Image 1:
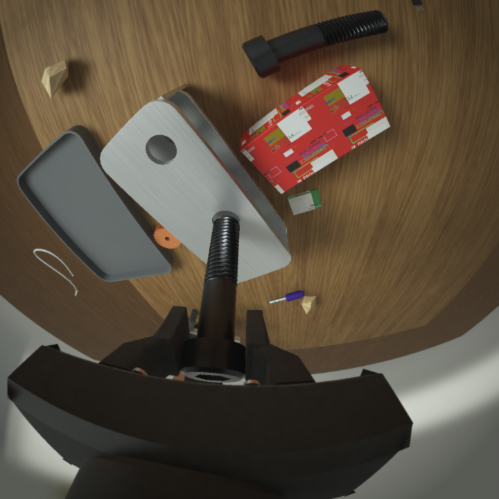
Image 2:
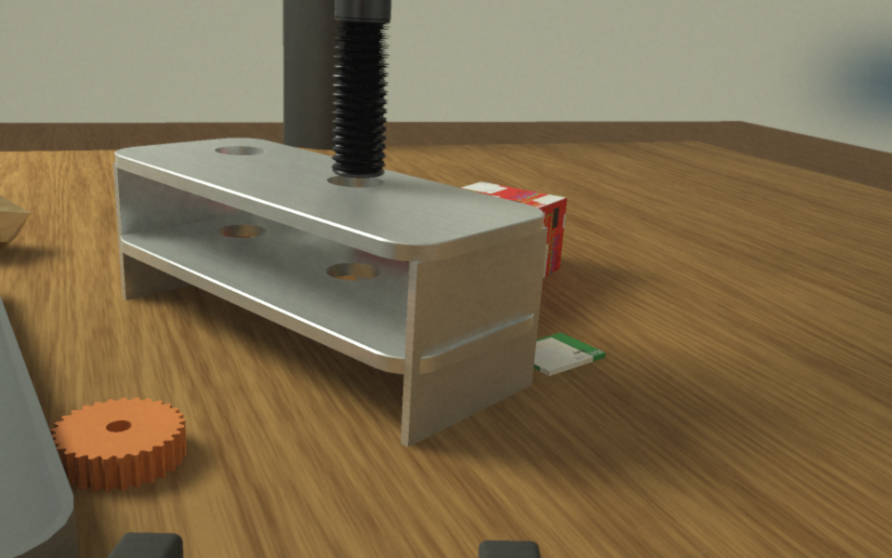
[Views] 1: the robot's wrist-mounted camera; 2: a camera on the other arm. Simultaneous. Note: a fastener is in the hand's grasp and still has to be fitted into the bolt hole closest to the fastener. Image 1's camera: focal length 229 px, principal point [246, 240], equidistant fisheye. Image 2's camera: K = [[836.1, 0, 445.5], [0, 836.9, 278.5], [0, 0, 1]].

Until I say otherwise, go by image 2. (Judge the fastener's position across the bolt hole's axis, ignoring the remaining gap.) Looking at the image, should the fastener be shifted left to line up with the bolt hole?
Yes
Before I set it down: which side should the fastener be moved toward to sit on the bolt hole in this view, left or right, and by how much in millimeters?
Left, 0.9 millimeters
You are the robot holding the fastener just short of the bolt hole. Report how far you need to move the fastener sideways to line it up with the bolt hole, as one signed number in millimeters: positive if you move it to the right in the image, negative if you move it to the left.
-0.9 mm
